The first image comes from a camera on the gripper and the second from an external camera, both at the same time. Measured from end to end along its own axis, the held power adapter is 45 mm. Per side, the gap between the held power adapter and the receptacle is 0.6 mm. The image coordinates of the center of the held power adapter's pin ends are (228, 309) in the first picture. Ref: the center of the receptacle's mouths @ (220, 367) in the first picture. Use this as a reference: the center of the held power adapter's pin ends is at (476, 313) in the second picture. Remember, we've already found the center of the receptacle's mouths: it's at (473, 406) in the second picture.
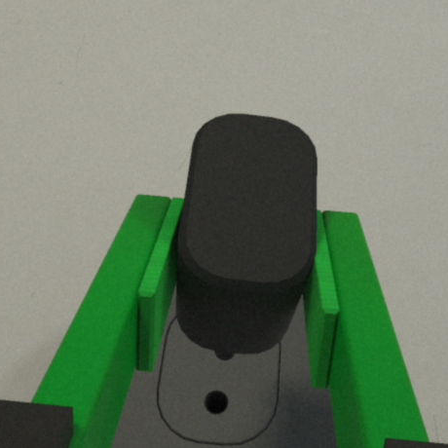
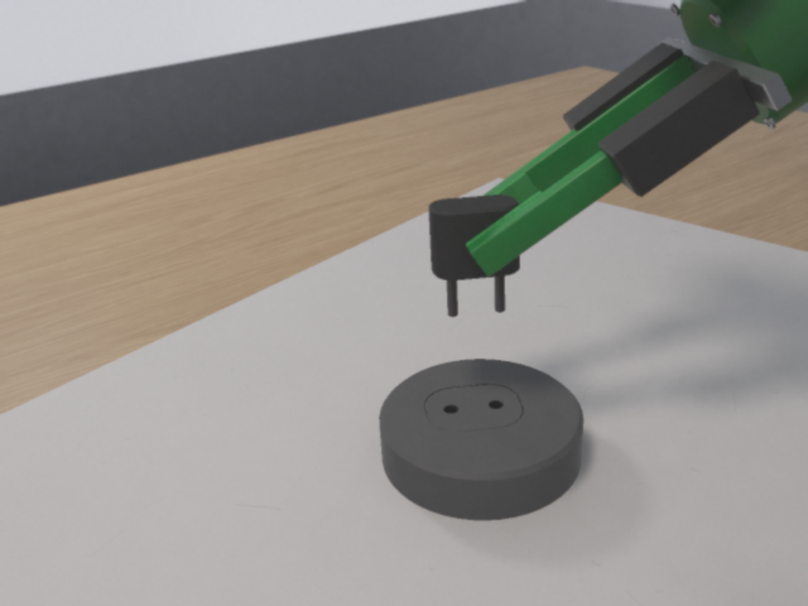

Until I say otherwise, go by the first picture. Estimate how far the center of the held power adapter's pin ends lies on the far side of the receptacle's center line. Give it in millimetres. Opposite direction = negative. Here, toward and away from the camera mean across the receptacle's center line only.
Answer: -3

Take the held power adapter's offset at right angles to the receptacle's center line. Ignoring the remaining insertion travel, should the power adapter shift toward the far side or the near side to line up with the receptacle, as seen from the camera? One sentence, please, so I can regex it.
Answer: It should shift toward the far side.

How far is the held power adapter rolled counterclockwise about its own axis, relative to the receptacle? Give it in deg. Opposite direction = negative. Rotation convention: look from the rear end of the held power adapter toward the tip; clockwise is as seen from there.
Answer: 1

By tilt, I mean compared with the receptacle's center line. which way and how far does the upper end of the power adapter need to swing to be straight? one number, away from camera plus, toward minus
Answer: +2°

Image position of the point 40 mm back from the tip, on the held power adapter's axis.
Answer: (248, 208)

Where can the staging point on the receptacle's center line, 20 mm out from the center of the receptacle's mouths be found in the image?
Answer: (216, 338)

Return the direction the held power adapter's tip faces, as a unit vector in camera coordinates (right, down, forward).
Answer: [-0.08, 0.57, 0.82]

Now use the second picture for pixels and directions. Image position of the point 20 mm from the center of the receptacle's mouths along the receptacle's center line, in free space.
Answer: (472, 366)

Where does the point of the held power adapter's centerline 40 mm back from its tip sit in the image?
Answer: (474, 216)

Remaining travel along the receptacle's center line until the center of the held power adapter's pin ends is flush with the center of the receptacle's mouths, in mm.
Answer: 42 mm

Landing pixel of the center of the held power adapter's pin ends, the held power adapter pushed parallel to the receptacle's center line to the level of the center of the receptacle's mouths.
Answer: (477, 401)

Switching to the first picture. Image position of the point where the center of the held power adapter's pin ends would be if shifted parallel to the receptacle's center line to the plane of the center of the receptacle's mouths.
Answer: (232, 377)

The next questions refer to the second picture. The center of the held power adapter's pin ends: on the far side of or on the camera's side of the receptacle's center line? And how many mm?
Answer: Far side, 4 mm

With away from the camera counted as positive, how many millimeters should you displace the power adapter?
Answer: -4 mm

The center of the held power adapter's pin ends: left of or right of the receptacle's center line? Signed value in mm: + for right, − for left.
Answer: 2

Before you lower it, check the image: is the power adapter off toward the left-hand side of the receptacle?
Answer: No
